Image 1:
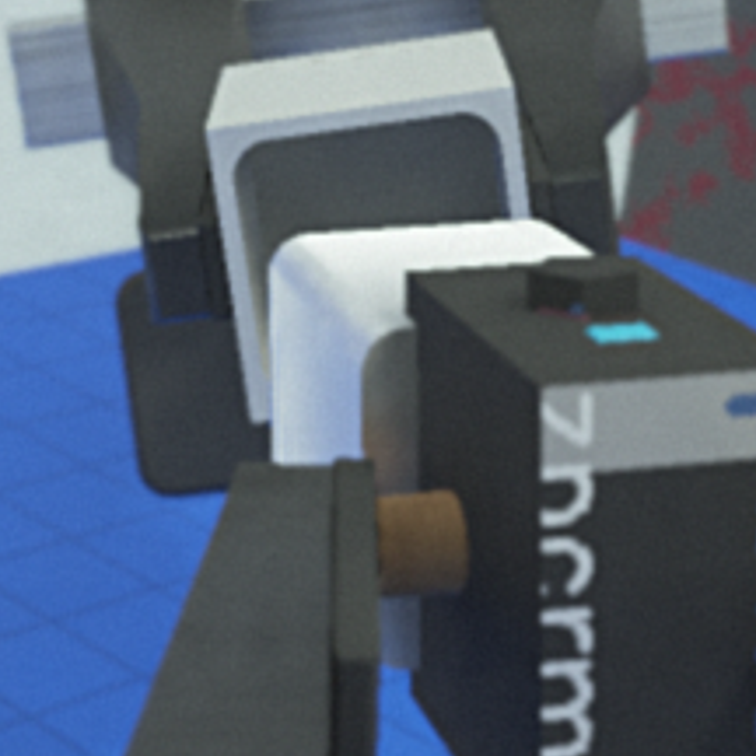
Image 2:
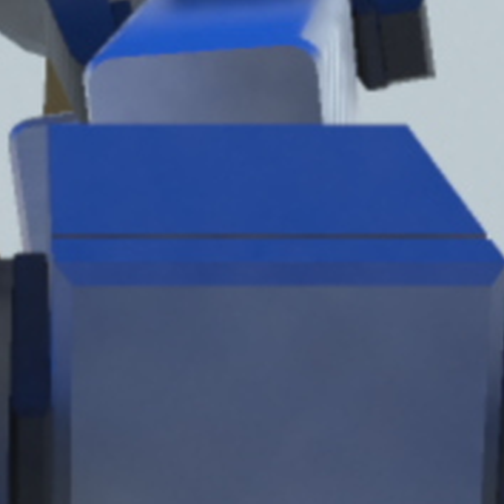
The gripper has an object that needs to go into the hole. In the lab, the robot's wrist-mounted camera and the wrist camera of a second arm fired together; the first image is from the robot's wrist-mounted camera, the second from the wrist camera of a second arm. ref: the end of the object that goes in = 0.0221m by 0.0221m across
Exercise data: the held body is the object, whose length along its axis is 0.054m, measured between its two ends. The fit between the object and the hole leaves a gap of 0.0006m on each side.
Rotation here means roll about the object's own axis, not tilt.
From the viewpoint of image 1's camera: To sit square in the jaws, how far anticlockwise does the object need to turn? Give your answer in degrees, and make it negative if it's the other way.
-3
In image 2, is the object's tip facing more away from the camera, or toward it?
toward
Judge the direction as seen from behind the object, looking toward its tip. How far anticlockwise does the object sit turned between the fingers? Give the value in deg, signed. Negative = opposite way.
+3
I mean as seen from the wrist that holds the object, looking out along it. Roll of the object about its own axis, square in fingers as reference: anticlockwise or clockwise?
anticlockwise
